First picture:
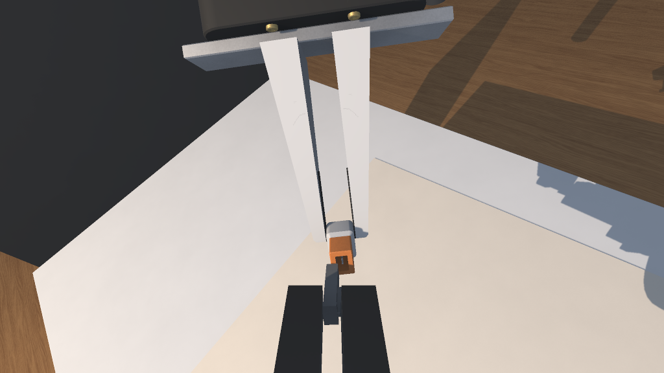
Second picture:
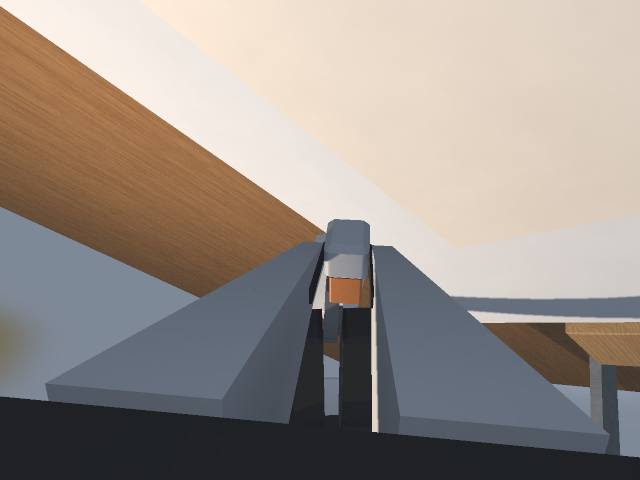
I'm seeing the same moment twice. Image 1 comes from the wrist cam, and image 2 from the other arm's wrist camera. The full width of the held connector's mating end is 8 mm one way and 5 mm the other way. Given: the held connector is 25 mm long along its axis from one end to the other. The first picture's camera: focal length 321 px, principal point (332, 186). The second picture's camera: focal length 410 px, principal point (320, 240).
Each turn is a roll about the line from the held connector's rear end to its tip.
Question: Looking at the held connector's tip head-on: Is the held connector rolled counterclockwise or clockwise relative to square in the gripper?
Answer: Clockwise
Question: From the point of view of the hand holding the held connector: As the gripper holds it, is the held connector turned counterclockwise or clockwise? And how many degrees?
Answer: Counterclockwise, 5 degrees
